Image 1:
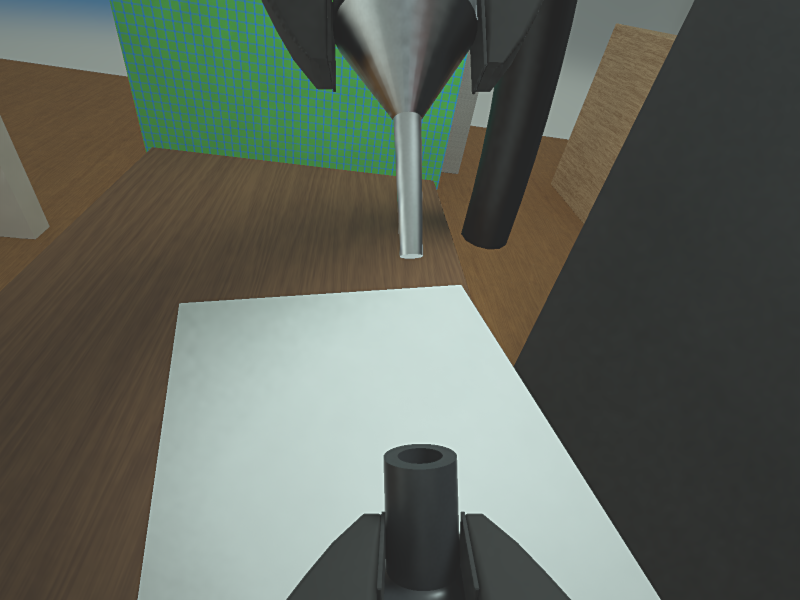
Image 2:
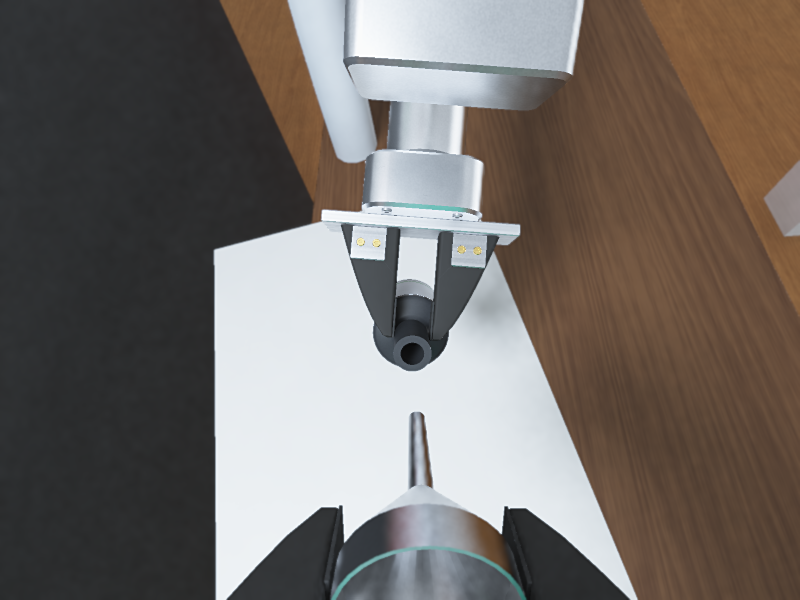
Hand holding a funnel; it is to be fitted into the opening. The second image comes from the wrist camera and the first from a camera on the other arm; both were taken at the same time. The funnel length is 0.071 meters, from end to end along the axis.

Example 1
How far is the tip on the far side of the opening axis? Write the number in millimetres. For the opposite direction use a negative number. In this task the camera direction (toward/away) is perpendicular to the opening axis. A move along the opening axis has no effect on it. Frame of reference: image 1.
5.5
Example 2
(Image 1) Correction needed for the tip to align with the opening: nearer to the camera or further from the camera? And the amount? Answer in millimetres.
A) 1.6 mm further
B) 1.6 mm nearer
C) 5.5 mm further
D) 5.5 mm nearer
D
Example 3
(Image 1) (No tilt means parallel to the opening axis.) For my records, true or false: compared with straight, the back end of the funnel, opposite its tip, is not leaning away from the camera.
False
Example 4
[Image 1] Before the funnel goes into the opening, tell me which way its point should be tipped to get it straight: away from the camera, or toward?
Away
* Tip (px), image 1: (411, 256)
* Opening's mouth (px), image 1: (420, 455)
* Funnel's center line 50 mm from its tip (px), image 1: (406, 74)
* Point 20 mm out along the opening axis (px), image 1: (418, 374)
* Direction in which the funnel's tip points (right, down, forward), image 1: [0.03, 1.00, -0.07]
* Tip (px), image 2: (416, 418)
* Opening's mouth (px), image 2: (412, 353)
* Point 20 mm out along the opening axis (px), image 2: (413, 370)
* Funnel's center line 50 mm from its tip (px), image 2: (423, 534)
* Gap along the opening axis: 50.3 mm
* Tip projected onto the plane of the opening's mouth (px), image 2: (413, 364)
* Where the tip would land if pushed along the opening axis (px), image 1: (416, 448)
